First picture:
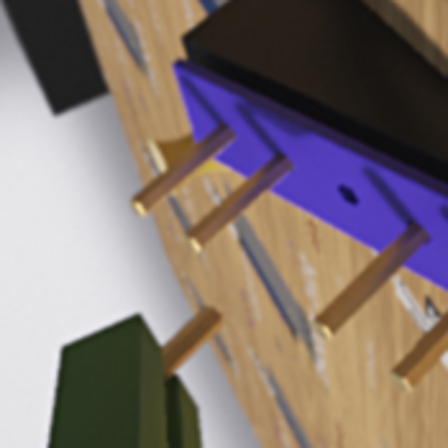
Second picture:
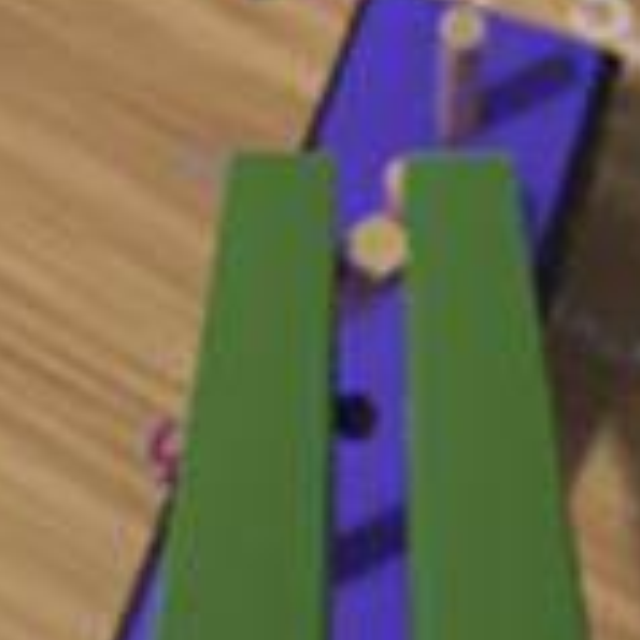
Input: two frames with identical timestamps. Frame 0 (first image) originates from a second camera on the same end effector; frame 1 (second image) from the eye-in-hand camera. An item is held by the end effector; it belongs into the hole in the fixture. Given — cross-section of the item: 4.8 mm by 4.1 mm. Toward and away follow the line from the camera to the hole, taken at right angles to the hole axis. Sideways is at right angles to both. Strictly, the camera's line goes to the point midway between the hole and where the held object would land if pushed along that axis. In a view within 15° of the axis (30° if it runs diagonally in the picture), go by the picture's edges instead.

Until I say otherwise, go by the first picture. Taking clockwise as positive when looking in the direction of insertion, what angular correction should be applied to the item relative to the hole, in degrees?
20°

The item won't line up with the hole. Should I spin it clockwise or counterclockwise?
Spin it 20° clockwise.

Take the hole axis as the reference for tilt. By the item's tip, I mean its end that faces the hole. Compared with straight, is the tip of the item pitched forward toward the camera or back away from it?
The tip is pitched back away from the camera.

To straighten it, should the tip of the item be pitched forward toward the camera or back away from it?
The tip should be pitched forward toward the camera.

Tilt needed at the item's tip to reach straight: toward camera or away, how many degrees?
Toward, 10°

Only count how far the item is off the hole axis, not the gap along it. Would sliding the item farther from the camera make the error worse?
Yes

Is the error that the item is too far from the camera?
Yes

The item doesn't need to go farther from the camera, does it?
No, it doesn't.
